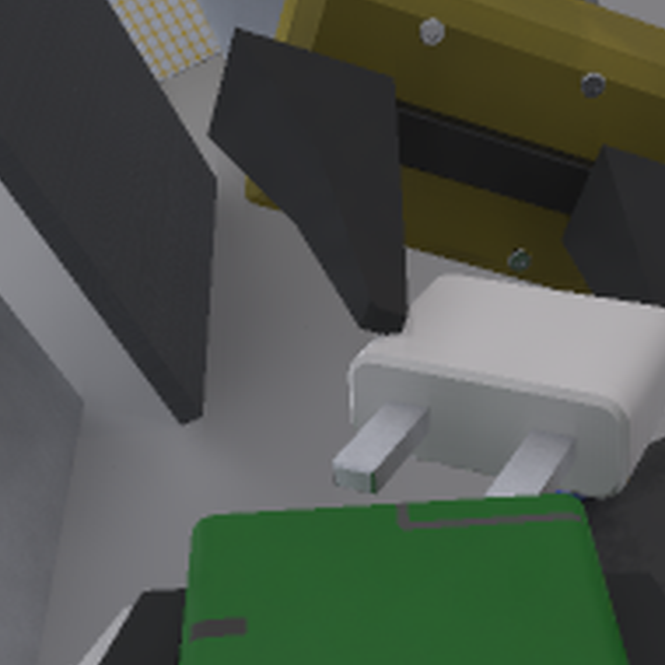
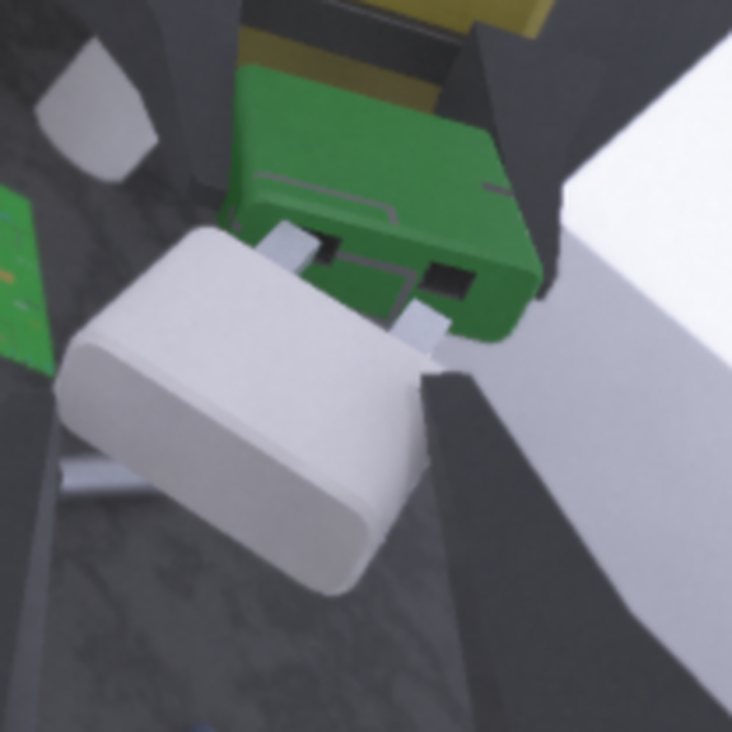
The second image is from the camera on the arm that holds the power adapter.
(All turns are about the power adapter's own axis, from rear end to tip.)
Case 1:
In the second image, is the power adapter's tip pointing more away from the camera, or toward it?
Away
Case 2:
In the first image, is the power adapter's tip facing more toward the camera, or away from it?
Toward
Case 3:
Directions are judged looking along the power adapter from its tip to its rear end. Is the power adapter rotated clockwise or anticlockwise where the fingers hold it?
Anticlockwise
